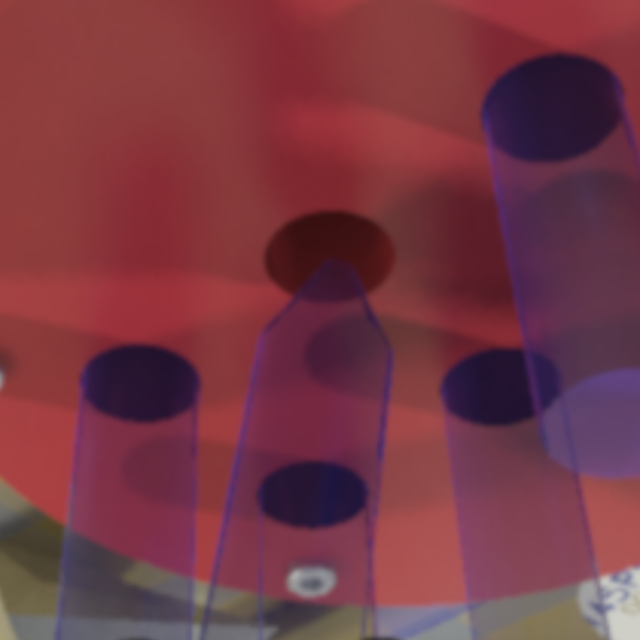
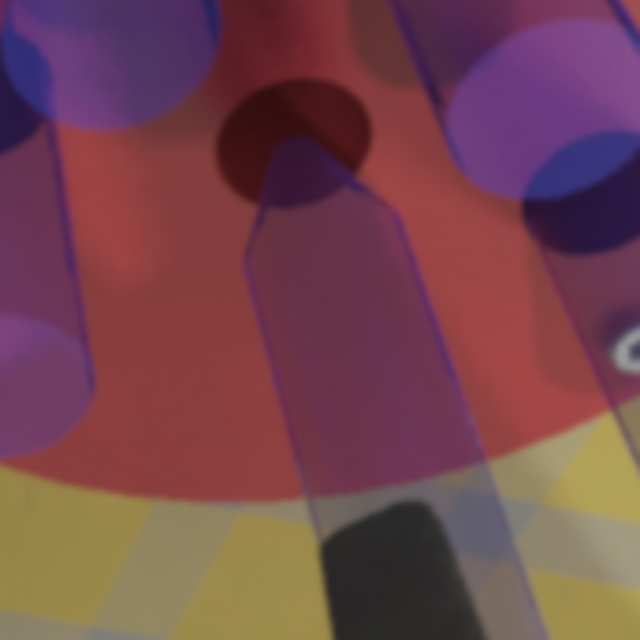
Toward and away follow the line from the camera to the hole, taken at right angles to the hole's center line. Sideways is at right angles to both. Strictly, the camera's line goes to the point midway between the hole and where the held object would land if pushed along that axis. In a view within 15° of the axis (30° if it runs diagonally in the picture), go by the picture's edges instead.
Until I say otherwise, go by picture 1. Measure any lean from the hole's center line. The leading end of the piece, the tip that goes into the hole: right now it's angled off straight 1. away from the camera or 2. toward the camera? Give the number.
1
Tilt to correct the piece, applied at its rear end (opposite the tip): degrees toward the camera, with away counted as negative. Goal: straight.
-3°
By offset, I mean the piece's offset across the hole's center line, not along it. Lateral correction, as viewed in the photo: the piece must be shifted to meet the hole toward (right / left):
Left
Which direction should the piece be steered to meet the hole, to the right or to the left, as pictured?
It should be steered to the left.
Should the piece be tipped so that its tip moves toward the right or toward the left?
Its tip should move toward the left.
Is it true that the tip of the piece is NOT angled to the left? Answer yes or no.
yes
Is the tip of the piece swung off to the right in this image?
Yes.
